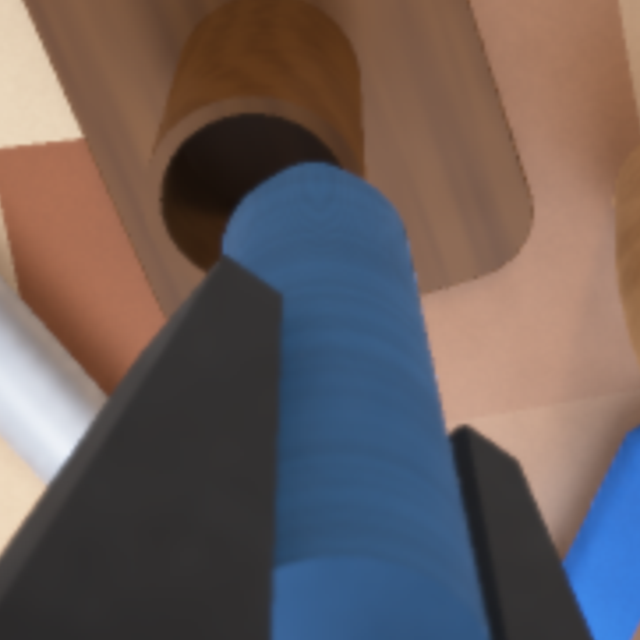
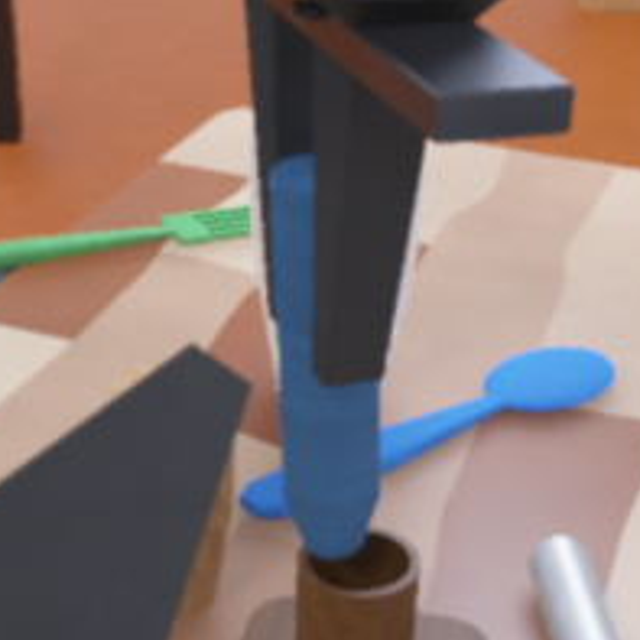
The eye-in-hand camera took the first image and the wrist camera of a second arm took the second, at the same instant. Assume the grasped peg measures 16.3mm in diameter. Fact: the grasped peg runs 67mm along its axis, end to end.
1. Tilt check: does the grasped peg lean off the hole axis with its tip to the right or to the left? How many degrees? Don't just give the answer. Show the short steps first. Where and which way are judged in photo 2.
Tip at [333, 540]
20 mm back along its center line: [331, 441]
If it were straight, that would be at [337, 440]
The difference has a component of 6.1 px to the left
At about 6.11 px/mm, that's 6.1 / 6.11 = 1.0 mm
Its tail end leans asin(1.0 / 20) = 3° that way, so its tip points to the right
Answer: 3° right
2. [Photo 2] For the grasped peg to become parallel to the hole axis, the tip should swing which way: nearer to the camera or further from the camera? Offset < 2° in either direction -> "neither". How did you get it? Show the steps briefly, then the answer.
Tip at [333, 540]
20 mm back along its center line: [331, 441]
If it were straight, that would be at [337, 440]
The difference has a component of 1.4 px nearer to the camera
At about 3.14 px/mm, that's 1.4 / 3.14 = 0.4 mm
Its tail end leans asin(0.4 / 20) = 1° that way, so its tip points further from the camera
Answer: neither
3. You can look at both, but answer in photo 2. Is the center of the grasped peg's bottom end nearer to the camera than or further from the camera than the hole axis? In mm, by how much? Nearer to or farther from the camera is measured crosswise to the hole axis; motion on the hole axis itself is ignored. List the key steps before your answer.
Photo 2: tip at [333, 540], hole at [359, 559]
Photo 1: tip at [313, 214], hole at [254, 202]
Let g be the gap along the axis, d the offset away from photo 2's camera, and s the offset to the right in photo 2
s ≈ -4.6 mm
In photo 2 it looks 3.1 mm out along the axis: 0.81 g + 0.58 d + 0.01 s = 3.1
In photo 1 it looks 5.5 mm across the axis (right is positive): 0.59 d - 0.81 s = 5.5
Solving: g = 1.7 mm, d = 3.0 mm
Answer: 3.0 mm further
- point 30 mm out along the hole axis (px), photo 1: [236, 361]
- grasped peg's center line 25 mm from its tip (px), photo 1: [320, 333]
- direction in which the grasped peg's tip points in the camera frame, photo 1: [-0.03, -0.37, 0.93]
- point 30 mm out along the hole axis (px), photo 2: [367, 406]
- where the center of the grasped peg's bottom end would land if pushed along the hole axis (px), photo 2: [332, 548]
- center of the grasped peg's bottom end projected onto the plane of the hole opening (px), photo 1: [313, 207]
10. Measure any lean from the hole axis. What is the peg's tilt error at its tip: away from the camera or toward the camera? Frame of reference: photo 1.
The tip is off by 3° away from the camera.
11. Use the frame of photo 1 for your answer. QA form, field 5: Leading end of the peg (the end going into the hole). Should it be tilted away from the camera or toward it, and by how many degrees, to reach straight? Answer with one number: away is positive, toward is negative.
-3°
